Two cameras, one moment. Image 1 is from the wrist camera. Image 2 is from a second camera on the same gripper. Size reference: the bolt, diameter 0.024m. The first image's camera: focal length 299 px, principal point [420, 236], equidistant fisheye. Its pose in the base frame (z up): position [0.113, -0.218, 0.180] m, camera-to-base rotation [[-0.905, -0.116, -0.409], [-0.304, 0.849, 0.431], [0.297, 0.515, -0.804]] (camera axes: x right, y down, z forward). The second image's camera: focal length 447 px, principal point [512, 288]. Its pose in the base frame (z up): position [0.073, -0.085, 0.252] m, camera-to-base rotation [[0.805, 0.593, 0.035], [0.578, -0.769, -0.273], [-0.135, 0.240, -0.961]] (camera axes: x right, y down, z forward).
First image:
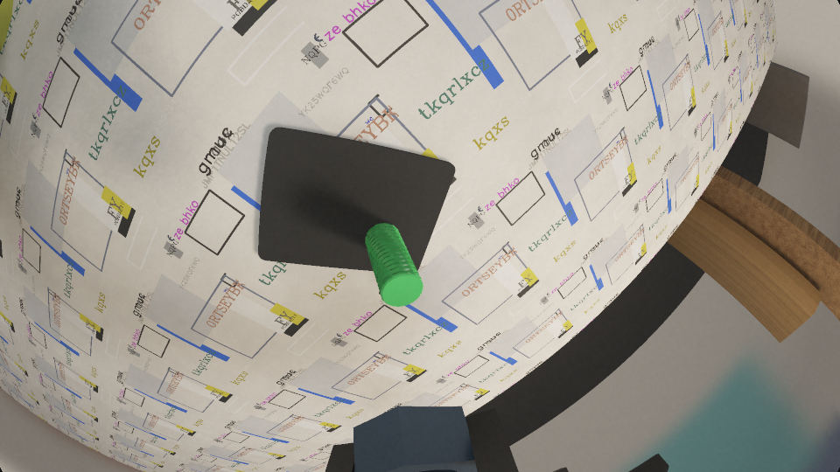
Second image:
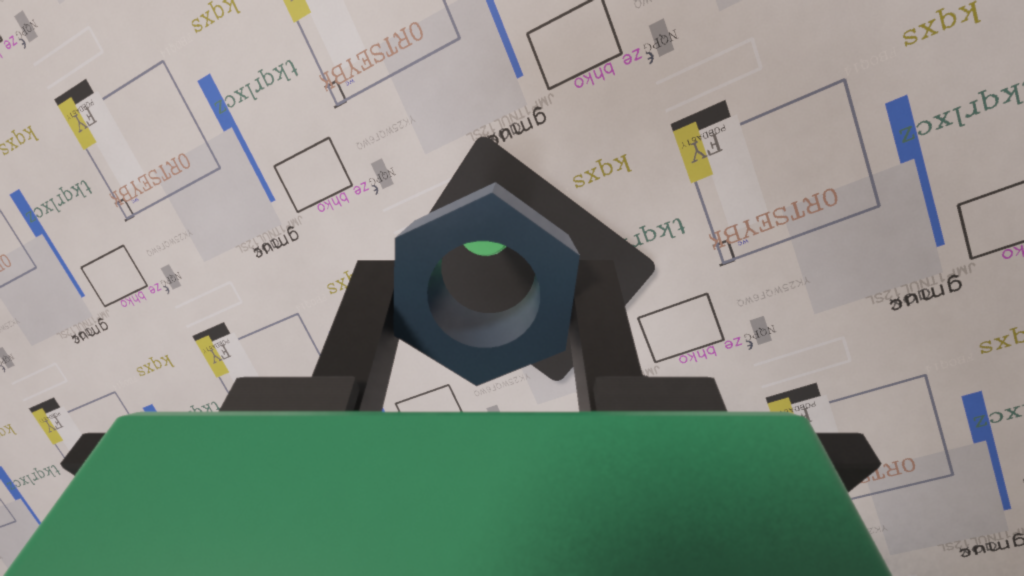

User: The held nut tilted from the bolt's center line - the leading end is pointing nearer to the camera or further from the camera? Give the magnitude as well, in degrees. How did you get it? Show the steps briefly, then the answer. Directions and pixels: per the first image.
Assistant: If it were straight, the held nut would be seen about 70° from end-on
It's seen about 67° from end-on
Its rear end leans 70 - 67 = 3° nearer to the camera, so its leading end points further from the camera
Answer: further, 3 degrees
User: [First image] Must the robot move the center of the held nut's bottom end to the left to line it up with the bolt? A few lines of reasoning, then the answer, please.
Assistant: Leading end at [413, 429], bolt at [402, 291]
Gap along the axis ≈ 72.2 mm
Pushed straight on, it lands at [374, 300]
Its miss has a component of 29.9 px to the left
Scale that way ≈ 1.91 px/mm
Offset = 29.9 / 1.91 = 15.7 mm
Answer: no
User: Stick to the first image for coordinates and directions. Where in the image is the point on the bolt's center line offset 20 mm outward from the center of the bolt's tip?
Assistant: [413, 319]
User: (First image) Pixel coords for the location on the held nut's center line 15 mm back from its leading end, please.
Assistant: [419, 465]
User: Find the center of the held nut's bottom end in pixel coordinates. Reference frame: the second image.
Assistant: [488, 269]
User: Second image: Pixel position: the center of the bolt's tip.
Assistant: [484, 228]
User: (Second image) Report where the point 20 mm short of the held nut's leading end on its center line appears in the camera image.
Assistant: [483, 296]
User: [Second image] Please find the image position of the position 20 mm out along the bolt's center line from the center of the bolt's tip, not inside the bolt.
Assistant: [473, 234]
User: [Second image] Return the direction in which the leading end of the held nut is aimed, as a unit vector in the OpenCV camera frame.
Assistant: [0.00, -0.32, 0.95]
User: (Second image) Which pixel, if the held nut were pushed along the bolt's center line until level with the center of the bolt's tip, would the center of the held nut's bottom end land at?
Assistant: [520, 234]
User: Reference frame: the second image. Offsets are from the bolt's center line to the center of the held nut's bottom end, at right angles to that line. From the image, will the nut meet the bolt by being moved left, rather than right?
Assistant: Yes
